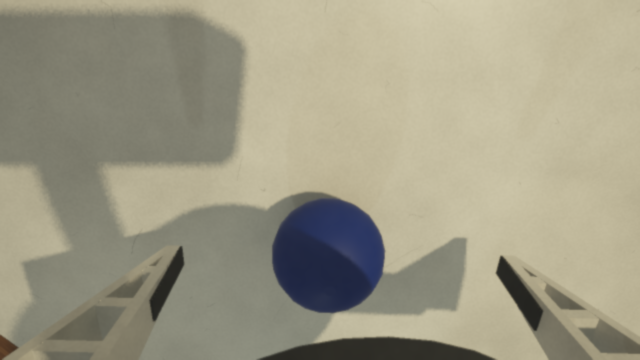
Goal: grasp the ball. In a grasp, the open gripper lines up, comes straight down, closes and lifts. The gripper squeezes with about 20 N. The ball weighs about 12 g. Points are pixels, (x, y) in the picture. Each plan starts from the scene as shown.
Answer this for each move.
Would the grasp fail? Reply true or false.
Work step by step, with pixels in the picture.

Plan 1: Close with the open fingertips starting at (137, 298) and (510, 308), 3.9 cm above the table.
Way in: clear.
Between the pads: nothing. They close 0.6 cm short of it.
Answer: true

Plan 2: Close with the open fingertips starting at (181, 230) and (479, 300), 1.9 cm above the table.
Way in: clear.
The fingers overlap it by 1.4 cm from their tips.
Width at the pads: 3.2 cm
Once gripped, the pads press on it about 10° from head-on.
Weight: about 12 g
Center of mass: (328, 254), 0.2 cm horizontally from the middle of where it's gripped
The pads can hold that.
Answer: false
